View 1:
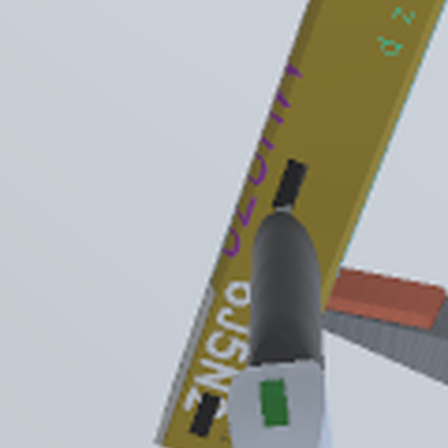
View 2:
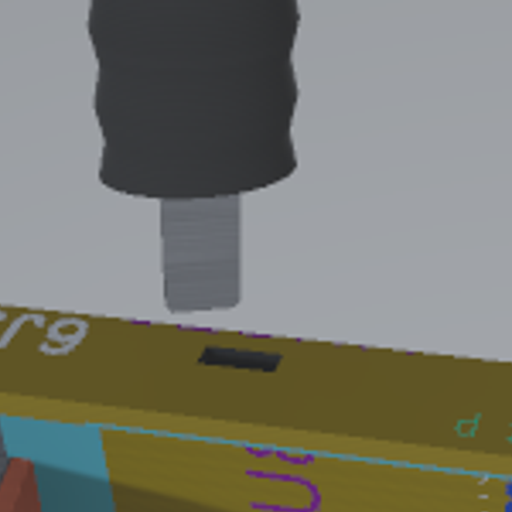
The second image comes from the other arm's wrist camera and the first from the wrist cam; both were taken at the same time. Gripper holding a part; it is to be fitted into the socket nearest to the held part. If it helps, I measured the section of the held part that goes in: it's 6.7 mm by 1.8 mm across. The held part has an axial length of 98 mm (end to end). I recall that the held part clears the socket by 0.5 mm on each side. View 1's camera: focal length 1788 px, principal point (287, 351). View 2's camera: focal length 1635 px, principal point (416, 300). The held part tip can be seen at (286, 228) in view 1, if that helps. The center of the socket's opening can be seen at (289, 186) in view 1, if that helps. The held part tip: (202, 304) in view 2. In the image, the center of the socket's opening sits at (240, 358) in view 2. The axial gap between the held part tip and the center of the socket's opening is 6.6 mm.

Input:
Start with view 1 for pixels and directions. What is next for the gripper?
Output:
Tilt the part's tail end 5.0° left and 6.7° away from the camera, pivoting on its tip. Turn it 25.6° clockwise, as seen from its tail end. Shift the part 0.09 cm left and 0.26 cm towards the camera. Then guide it straight in.
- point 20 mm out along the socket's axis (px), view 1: (271, 257)
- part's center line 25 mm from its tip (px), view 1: (286, 307)
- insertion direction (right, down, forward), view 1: [0.11, -0.51, 0.85]
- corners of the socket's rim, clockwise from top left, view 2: (206, 345), (283, 354), (274, 372), (196, 363)
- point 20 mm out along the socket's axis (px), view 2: (216, 172)
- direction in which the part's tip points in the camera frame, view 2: [-0.06, 0.75, 0.65]
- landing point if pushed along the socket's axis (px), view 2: (210, 363)
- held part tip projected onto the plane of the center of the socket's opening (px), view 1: (292, 205)
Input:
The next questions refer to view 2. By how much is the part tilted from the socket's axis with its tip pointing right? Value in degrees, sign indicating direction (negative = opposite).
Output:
-4.8
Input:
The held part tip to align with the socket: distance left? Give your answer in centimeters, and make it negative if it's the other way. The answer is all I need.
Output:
-0.27
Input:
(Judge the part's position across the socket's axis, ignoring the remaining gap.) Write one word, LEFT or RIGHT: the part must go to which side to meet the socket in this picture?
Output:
RIGHT
